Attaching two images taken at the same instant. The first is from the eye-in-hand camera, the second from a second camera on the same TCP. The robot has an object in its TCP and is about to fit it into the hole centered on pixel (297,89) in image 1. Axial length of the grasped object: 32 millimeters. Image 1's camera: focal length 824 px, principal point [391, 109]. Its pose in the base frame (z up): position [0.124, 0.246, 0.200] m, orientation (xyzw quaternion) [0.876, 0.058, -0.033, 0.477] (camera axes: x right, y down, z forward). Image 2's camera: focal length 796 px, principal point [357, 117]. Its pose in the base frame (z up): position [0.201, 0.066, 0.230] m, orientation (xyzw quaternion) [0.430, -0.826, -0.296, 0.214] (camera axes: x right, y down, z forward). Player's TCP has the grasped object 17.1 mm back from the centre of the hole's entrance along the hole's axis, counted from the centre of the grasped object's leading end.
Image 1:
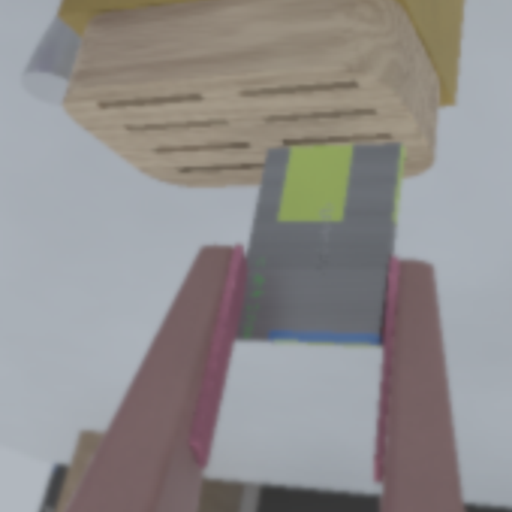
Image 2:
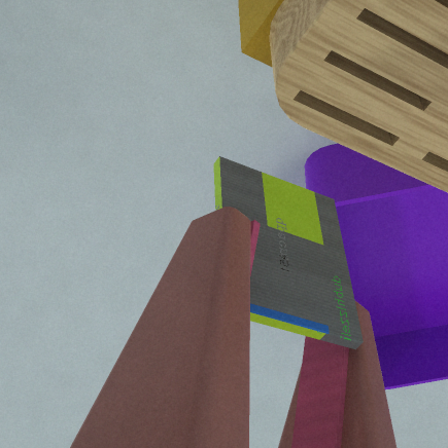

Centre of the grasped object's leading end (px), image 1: [335, 147]
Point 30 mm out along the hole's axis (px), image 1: [272, 241]
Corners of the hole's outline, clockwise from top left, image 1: [236, 90], [355, 80], [360, 87], [242, 97]
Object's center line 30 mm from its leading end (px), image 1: [306, 329]
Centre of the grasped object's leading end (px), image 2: [275, 181]
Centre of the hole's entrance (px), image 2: [348, 119]
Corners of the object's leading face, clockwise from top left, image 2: [219, 155], [333, 198], [327, 205], [213, 163]
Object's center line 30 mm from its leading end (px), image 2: [293, 318]
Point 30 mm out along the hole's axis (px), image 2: [372, 228]
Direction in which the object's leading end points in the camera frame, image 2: [-0.17, -0.63, 0.76]
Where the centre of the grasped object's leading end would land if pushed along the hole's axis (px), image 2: [269, 122]
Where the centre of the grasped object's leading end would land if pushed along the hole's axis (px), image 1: [347, 60]
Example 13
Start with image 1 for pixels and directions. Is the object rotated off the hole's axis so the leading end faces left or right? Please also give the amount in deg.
Right, 1.2 deg
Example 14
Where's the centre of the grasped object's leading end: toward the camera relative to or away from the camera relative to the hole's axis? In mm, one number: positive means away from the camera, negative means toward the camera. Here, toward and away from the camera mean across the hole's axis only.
-13.2
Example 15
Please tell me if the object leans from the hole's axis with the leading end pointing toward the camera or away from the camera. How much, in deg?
Toward, 0.6 deg
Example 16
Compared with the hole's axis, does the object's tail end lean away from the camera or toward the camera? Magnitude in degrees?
Away, 0.6 deg
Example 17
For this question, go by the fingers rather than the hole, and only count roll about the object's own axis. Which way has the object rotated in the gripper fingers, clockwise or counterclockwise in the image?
Counterclockwise
